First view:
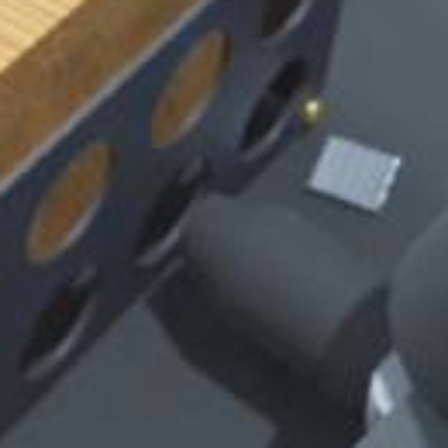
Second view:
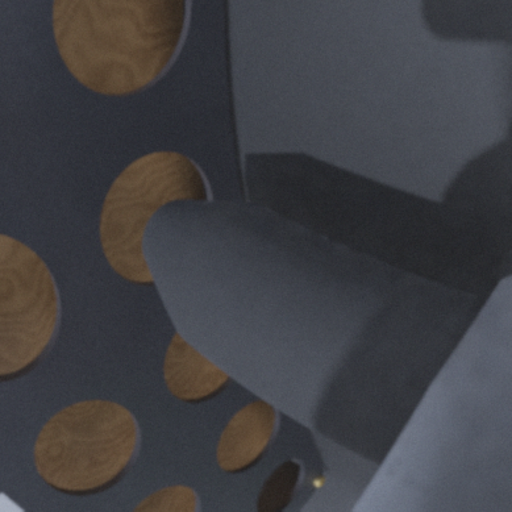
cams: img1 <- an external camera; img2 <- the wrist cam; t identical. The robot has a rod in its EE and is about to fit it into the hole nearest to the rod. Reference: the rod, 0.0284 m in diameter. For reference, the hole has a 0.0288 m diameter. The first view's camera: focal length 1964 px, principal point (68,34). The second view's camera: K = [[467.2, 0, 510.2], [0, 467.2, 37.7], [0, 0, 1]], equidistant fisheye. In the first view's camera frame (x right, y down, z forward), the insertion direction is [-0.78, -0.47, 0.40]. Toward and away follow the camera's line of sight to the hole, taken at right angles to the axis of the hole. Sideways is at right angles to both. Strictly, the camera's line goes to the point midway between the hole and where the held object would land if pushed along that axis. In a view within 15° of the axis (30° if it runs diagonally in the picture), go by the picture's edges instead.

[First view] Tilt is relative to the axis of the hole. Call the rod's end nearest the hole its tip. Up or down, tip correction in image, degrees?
Down 1.8°

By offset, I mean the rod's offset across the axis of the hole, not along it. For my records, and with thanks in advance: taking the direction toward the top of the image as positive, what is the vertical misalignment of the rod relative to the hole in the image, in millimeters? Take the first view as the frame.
+0.6 mm

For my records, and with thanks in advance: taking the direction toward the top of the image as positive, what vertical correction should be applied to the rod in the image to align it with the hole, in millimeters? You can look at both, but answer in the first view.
-0.6 mm

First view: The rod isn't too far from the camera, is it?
No, it isn't.

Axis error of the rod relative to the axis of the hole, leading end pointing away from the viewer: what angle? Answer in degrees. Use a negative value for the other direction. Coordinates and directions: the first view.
+1.2
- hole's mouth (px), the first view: (173,210)
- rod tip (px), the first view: (197,222)
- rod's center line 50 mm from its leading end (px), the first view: (381,347)
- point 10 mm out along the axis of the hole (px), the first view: (209,233)
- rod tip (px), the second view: (175,237)
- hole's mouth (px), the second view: (160,221)
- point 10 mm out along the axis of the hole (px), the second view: (189,242)
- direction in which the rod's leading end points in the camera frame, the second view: [-0.95, -0.18, 0.27]
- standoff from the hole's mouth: 6.7 mm
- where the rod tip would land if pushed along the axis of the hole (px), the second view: (156,223)
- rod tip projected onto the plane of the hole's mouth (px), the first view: (173,207)
